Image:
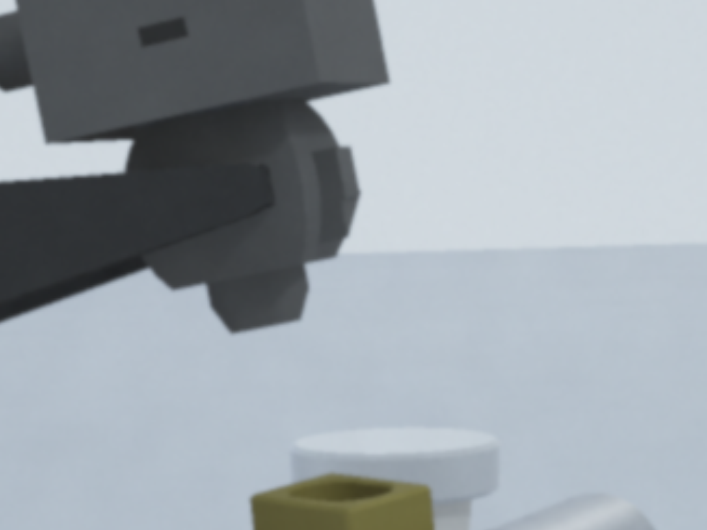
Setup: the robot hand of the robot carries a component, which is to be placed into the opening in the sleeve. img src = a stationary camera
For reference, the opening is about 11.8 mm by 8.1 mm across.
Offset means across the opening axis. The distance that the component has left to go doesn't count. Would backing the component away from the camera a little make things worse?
Yes

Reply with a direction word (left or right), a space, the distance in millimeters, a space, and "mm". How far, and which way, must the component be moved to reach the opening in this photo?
right 5.7 mm

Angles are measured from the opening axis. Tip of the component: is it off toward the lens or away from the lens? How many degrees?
Toward the lens, 7°

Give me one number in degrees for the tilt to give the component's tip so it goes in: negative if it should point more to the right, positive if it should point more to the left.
+6°

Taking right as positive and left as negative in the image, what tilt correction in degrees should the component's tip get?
-6°
